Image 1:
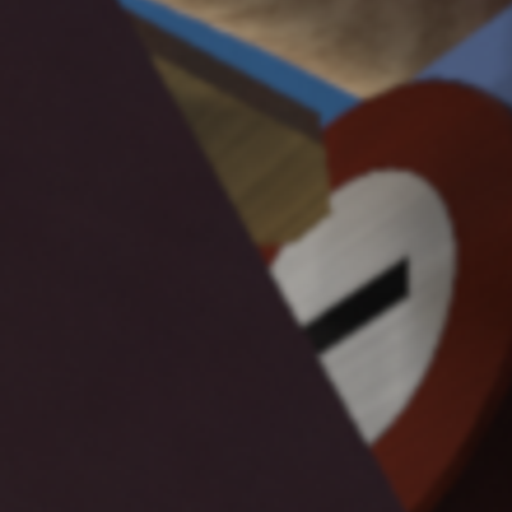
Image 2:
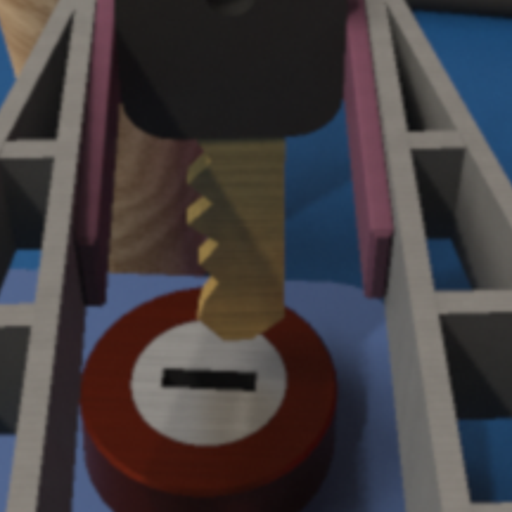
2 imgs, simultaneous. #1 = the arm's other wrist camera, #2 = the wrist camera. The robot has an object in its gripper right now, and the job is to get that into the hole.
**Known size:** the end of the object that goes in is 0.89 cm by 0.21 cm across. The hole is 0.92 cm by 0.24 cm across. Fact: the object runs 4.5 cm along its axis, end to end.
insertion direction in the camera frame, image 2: [-0.02, 0.86, 0.52]
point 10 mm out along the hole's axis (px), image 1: x=169, y=226
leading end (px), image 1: x=311, y=211
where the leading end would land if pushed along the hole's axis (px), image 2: x=237, y=359
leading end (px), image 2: x=237, y=332
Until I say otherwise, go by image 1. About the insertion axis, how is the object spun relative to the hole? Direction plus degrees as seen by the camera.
CCW 5°
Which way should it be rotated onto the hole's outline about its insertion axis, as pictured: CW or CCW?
CW
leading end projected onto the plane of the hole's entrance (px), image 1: x=377, y=248
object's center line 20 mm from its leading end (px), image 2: x=234, y=178
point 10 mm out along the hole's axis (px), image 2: x=208, y=307
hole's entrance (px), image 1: x=342, y=320
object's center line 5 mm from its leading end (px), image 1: x=223, y=165
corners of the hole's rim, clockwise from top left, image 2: x=163, y=368, x=257, y=372, x=255, y=391, x=160, y=387
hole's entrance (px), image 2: x=209, y=379
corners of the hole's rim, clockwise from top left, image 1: x=276, y=343, x=409, y=253, x=411, y=297, x=277, y=385
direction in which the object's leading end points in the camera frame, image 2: [-0.01, 0.85, 0.53]
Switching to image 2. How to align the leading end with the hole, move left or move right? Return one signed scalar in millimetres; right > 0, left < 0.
-2.8
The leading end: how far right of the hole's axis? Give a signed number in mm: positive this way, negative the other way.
2.8
